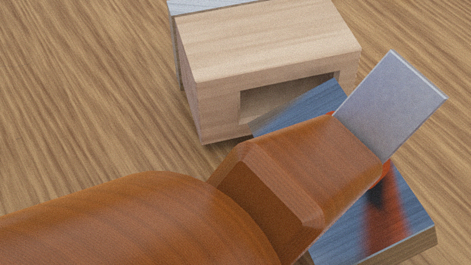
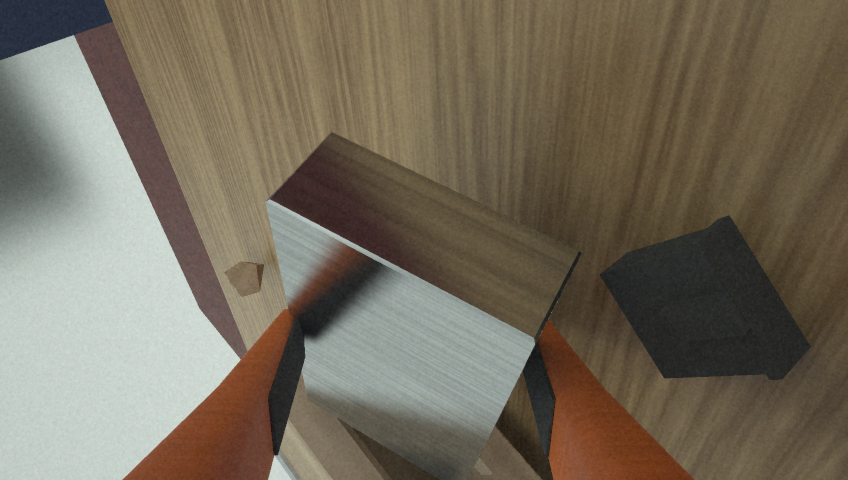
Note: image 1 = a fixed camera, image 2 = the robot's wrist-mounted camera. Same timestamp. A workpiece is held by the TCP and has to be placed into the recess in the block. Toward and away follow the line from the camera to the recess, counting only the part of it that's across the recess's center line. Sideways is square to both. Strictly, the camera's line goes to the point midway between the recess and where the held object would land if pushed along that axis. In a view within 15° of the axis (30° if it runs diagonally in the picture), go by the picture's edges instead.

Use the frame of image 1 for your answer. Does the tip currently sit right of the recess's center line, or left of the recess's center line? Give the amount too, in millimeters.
0 mm
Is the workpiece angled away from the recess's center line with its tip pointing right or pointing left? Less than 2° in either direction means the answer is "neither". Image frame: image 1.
Left
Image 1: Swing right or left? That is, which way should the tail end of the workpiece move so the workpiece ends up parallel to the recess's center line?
Left
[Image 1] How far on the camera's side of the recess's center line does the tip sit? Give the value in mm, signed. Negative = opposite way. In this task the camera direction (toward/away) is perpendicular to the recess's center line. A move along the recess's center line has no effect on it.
1
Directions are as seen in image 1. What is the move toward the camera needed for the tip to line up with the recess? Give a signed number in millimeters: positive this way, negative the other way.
-1
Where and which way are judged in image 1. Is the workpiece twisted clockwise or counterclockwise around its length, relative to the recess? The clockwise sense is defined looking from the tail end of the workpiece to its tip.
Counterclockwise
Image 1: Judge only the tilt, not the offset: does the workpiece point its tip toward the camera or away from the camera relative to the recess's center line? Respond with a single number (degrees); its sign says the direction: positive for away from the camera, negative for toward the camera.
1.0
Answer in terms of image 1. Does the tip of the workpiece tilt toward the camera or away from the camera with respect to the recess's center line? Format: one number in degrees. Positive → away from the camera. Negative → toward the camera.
1.0
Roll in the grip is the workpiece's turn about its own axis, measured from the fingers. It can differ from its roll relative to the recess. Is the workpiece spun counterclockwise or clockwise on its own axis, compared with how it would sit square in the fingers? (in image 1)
Clockwise
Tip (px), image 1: x=295, y=110
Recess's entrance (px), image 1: x=288, y=98
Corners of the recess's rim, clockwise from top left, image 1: x=241, y=93, x=335, y=74, x=331, y=102, x=241, y=121
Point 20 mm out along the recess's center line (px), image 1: x=302, y=128
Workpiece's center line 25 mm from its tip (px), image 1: x=317, y=149
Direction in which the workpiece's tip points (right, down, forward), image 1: [-0.31, -0.69, 0.65]
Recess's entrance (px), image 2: x=399, y=426
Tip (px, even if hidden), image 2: x=400, y=416
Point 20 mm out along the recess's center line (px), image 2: x=407, y=400
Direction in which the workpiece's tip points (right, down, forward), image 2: [-0.07, 0.56, 0.82]
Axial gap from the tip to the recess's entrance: 9 mm
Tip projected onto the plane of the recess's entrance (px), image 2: x=396, y=427
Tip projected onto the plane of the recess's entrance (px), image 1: x=288, y=97
